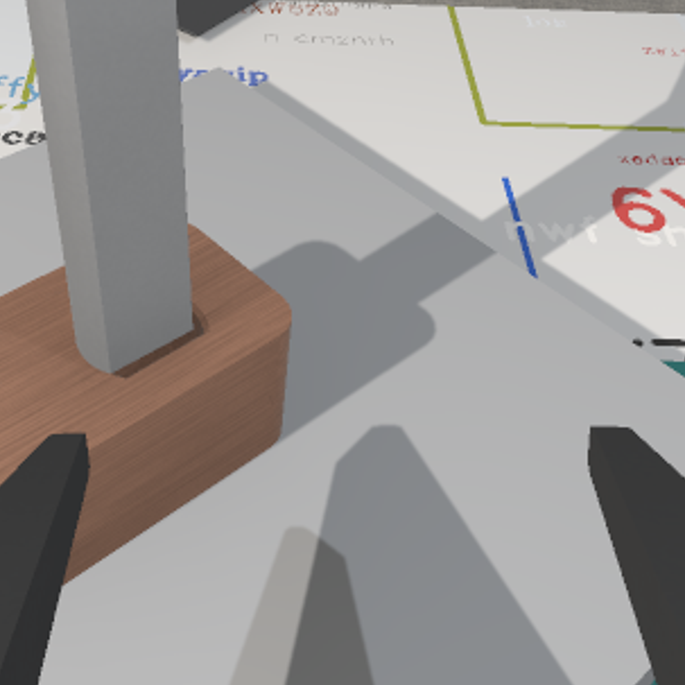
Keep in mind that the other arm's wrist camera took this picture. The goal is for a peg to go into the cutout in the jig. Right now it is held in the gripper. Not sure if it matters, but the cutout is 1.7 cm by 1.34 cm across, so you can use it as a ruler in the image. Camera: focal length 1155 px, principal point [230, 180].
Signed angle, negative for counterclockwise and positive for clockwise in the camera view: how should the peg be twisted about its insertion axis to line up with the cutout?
-4.3°

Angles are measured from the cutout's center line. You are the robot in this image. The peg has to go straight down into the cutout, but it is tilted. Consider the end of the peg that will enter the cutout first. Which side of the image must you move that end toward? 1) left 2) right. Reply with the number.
1

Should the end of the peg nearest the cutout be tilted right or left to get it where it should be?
left

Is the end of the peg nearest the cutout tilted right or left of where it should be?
right

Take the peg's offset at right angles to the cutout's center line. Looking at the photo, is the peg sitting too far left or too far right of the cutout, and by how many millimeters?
Too far left, 1.4 mm

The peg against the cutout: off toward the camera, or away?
toward the camera

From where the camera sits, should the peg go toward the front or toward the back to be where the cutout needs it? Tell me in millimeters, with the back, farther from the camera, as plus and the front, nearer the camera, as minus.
+1.0 mm

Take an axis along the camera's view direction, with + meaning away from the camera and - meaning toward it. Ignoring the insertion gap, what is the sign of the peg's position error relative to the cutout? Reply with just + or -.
-

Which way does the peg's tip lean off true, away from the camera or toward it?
Away

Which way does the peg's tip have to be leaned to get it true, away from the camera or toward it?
Toward

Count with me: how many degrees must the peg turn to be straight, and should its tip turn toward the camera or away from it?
2.0 degrees, toward the camera.
